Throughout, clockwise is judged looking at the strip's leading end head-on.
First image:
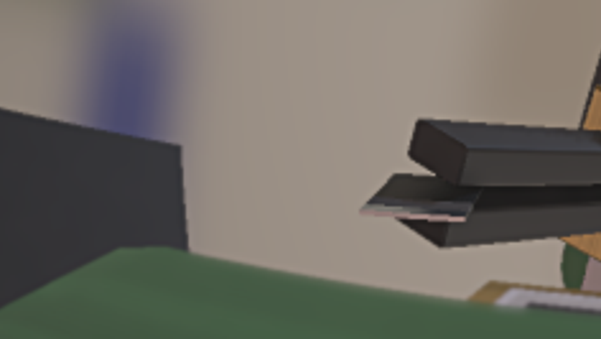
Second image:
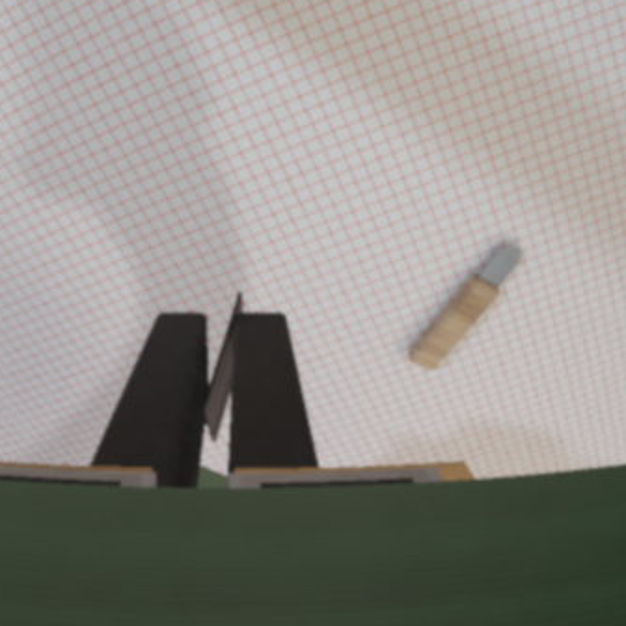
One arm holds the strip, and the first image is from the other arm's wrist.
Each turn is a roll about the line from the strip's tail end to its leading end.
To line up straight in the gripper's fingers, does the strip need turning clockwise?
Yes
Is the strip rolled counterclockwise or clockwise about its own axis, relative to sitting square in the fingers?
Counterclockwise
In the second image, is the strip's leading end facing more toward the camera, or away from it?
Away
